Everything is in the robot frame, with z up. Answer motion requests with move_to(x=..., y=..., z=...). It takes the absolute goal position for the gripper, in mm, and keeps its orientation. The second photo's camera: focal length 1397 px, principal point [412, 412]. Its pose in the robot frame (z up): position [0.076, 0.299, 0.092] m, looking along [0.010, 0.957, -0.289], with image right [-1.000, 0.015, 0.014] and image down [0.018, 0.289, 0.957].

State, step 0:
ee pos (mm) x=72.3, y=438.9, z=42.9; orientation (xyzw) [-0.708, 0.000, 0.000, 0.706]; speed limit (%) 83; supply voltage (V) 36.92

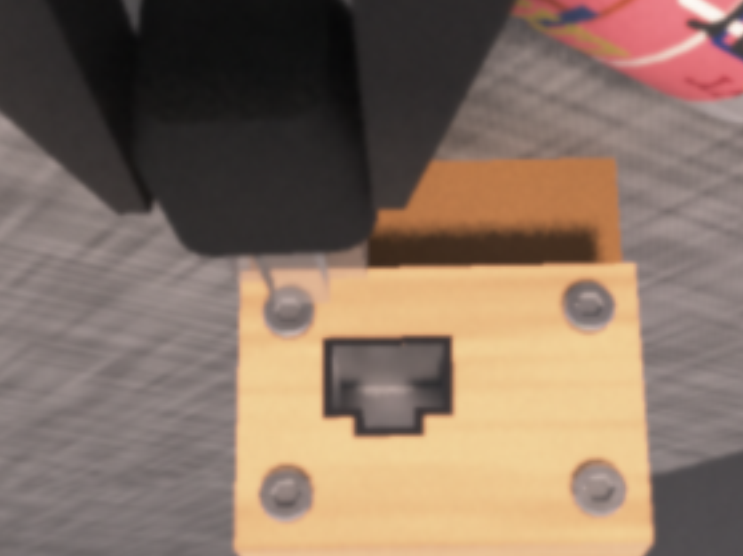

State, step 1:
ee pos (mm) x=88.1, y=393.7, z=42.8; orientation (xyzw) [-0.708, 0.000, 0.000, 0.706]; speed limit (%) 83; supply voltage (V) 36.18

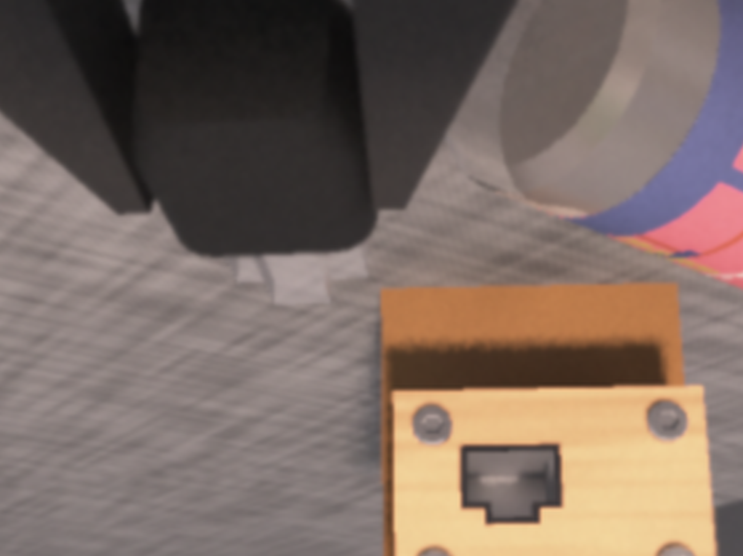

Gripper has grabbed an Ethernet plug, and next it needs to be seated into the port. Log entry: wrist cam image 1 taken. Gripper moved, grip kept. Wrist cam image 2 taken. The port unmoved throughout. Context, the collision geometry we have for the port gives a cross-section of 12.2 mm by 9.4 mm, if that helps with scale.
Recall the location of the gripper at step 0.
x=72.3, y=438.9, z=42.9
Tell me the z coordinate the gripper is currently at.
42.8 mm
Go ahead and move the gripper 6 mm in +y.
move_to(x=88.1, y=399.7, z=42.8)
